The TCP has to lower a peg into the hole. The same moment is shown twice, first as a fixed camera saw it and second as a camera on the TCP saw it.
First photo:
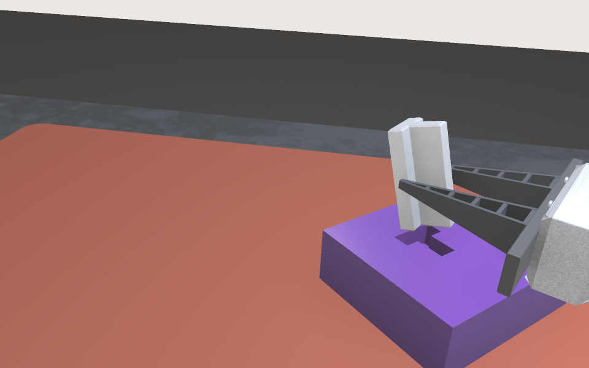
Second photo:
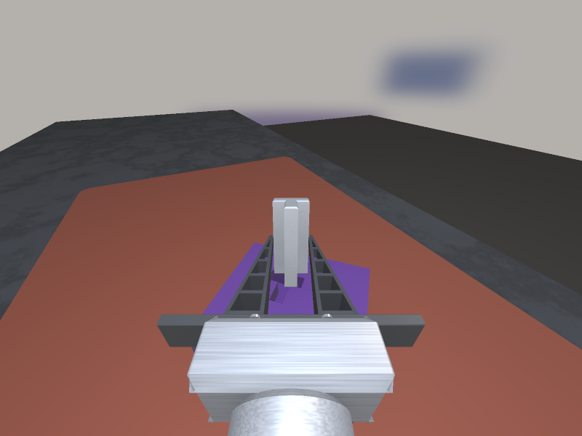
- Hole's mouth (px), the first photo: (429, 241)
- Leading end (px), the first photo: (431, 223)
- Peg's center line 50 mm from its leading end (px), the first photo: (422, 145)
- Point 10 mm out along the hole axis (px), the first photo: (431, 227)
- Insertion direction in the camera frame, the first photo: [-0.04, 0.89, 0.46]
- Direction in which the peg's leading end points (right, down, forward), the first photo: [0.18, 0.94, 0.30]
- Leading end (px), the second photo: (290, 277)
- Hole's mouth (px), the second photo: (282, 287)
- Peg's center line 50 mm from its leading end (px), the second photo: (291, 219)
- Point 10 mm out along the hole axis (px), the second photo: (282, 278)
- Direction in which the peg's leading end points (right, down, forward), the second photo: [0.00, 0.95, 0.31]
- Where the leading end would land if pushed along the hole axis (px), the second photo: (290, 284)
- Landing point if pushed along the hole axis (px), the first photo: (429, 234)
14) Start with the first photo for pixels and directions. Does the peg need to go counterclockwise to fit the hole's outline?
No
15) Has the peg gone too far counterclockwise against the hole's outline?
Yes
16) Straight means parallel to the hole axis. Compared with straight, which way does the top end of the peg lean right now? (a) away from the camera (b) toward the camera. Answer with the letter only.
a
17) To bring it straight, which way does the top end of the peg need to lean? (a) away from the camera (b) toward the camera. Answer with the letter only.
b
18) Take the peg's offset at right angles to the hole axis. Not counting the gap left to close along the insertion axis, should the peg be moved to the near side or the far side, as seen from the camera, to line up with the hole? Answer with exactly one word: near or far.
near
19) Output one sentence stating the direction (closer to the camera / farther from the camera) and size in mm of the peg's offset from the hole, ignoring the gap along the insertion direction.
The peg is 7 mm farther from the camera.
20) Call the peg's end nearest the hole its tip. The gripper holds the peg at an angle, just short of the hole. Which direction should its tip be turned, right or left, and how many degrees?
Left, 14.8 degrees
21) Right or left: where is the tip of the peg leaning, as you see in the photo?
right
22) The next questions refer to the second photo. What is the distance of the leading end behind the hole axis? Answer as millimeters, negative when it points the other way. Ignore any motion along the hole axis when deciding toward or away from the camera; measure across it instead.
3
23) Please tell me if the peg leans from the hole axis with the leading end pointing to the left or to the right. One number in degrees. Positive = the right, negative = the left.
-0.6
